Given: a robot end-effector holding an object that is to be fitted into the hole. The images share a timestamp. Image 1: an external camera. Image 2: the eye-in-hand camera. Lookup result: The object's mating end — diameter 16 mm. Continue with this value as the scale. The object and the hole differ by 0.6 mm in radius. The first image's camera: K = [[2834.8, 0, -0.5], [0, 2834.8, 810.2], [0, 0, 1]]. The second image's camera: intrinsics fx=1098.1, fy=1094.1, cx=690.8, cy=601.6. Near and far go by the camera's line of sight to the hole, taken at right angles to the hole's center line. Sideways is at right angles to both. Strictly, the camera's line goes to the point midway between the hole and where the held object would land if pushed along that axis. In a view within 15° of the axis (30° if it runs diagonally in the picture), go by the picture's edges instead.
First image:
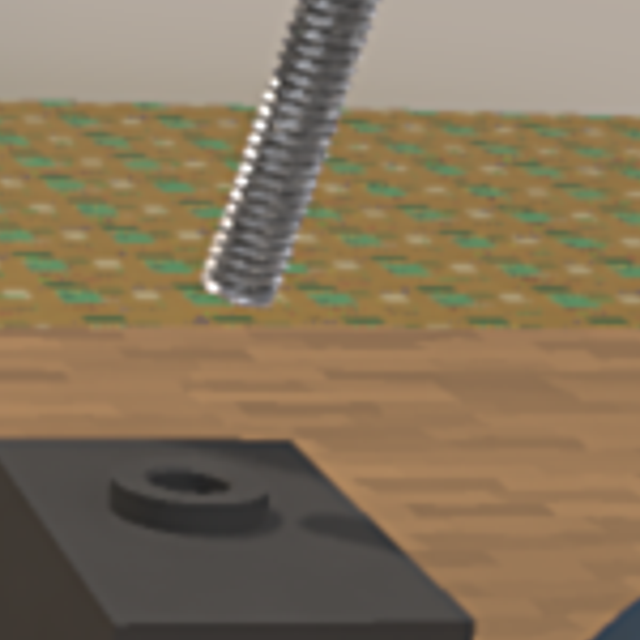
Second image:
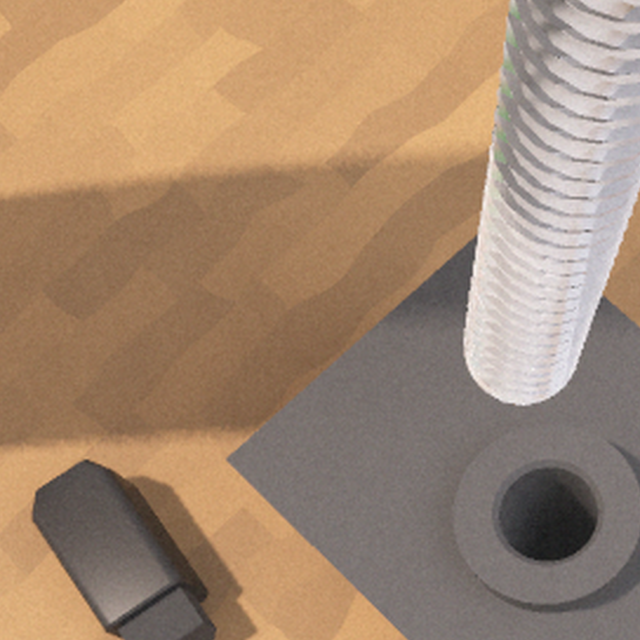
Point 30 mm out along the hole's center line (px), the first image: (204, 336)
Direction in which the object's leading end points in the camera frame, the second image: [-0.25, 0.22, 0.94]
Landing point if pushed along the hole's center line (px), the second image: (551, 451)
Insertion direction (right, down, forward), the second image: [0.00, 0.23, 0.97]
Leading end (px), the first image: (237, 291)
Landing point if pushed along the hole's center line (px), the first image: (218, 468)
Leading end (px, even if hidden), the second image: (519, 355)
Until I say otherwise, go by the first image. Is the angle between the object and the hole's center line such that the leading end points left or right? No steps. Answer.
Left
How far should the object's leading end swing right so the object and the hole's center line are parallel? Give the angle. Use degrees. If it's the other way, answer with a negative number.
+13
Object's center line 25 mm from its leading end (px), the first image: (276, 177)
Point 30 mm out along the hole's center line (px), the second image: (521, 447)
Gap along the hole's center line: 37.4 mm
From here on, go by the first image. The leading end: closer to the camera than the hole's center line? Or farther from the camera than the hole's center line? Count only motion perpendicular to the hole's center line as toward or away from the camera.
Farther
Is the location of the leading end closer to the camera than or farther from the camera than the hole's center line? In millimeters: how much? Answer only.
9.5 mm farther
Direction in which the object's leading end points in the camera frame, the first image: [-0.27, 0.81, 0.52]
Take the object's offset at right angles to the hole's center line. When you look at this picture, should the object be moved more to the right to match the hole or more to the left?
left
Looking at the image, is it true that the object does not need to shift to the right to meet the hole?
Yes
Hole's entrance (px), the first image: (190, 479)
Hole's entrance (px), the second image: (547, 512)
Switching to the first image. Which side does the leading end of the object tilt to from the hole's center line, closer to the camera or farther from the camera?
Farther
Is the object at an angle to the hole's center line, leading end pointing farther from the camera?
Yes
